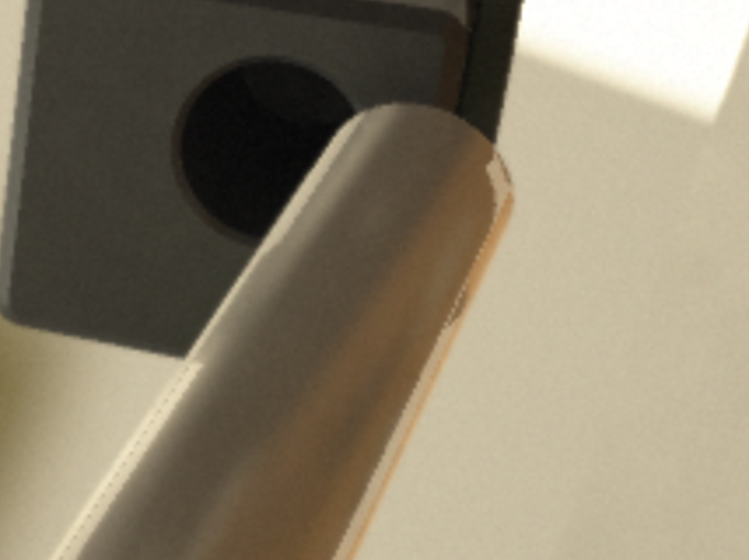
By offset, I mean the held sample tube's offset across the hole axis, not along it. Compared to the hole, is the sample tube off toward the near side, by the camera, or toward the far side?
Toward the near side, 3 mm.

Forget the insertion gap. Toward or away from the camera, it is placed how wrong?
Too much toward the camera

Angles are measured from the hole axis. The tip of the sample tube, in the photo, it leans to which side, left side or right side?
right

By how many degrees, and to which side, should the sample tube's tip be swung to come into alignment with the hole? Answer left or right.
10 degrees, left

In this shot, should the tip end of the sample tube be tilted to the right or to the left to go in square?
It should be tilted to the left.

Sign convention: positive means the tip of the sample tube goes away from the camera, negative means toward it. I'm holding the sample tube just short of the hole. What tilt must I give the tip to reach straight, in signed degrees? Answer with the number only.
16

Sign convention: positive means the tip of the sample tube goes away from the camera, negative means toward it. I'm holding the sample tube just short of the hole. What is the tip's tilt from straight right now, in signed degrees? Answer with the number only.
-16

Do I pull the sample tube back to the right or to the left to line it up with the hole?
left

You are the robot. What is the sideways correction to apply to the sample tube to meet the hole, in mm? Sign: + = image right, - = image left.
-11 mm
